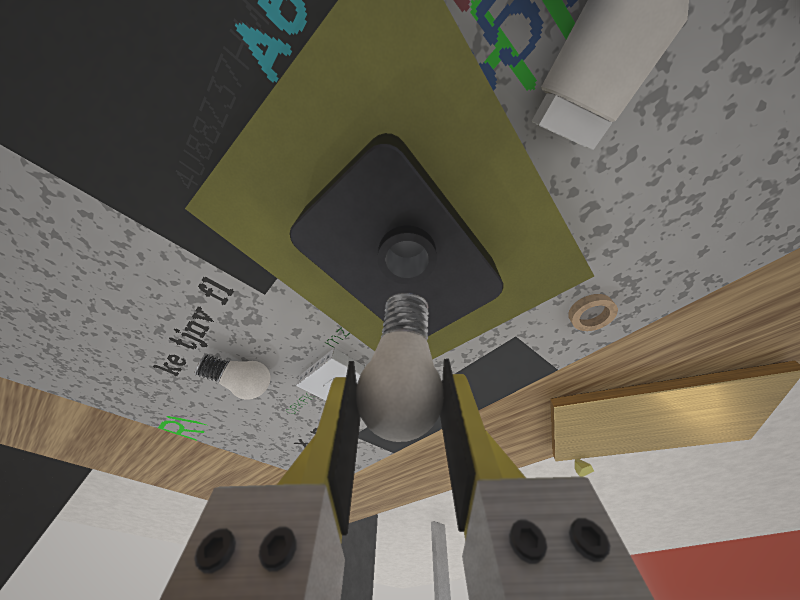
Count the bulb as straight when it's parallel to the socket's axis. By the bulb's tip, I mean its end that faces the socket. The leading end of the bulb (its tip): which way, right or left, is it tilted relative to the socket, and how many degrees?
Right, 4°

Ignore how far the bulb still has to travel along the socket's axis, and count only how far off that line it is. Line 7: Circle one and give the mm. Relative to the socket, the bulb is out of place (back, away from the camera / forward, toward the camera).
Back, away from the camera, 7.7 mm

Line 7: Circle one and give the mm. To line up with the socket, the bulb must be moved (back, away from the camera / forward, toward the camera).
Forward, toward the camera, 7.7 mm

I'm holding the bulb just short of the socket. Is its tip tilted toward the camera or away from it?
Toward the camera.

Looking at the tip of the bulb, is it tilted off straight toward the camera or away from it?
Toward

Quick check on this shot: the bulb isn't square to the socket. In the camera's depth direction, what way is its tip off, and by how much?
Toward the camera, 14°
